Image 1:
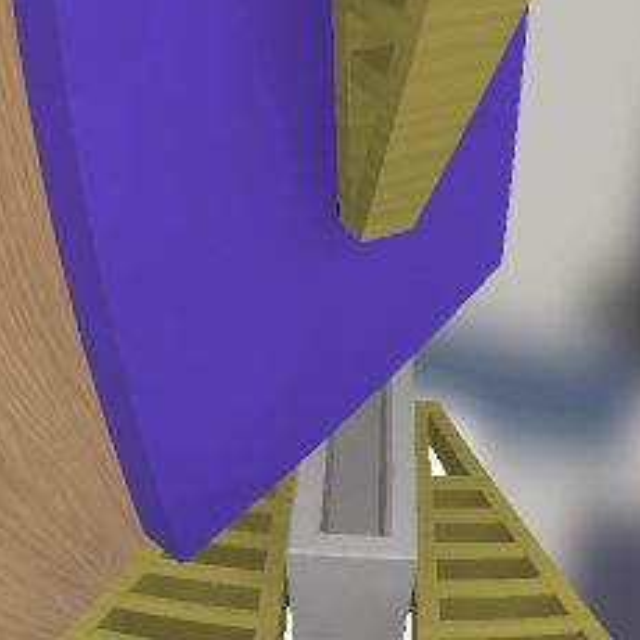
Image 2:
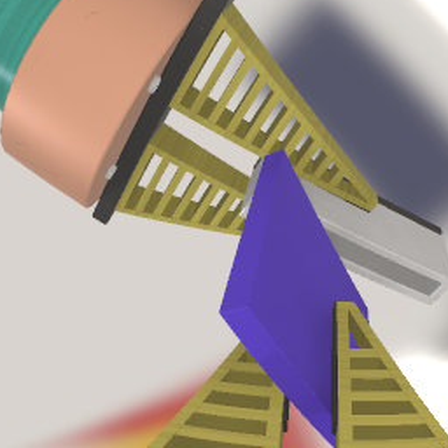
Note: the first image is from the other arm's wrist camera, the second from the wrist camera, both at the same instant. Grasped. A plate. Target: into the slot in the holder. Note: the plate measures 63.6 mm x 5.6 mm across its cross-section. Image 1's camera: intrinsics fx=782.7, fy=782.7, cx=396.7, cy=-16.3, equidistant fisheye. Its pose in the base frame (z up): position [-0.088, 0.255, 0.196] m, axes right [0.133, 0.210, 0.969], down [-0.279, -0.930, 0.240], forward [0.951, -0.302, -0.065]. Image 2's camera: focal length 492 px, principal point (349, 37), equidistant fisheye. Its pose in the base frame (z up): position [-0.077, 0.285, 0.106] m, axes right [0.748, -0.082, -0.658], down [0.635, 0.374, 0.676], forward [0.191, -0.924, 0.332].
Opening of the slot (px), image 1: (362, 333)
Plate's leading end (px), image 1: (355, 384)
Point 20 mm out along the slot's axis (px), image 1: (369, 213)
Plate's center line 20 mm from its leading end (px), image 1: (354, 259)
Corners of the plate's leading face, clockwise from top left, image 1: (144, 534), (469, 251), (501, 264), (182, 565)
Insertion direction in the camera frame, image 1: [-0.06, 0.96, 0.29]
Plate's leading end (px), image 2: (320, 241)
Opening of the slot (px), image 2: (353, 254)
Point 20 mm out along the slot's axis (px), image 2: (355, 300)
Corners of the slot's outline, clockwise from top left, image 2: (265, 198), (442, 284), (429, 297), (253, 214)
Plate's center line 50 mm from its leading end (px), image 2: (314, 374)
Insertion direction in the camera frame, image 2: [-0.02, -0.27, 0.96]
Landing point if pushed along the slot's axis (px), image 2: (321, 236)
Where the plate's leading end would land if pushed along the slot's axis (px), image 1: (354, 395)

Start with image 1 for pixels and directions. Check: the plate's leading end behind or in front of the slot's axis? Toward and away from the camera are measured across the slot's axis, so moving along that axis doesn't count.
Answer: In front

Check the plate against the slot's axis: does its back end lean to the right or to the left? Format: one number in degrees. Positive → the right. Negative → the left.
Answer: -2.0

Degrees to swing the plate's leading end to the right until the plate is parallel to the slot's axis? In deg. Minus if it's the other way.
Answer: -2.0

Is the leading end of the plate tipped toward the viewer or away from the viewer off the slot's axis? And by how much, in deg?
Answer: Away, 1.2°

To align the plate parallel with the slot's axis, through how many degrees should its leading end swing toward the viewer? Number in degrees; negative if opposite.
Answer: +1.2

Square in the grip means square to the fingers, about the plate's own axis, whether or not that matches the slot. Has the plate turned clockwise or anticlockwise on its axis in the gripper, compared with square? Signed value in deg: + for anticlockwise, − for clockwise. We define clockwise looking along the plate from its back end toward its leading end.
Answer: +25.4

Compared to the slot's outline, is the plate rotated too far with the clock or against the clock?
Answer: with
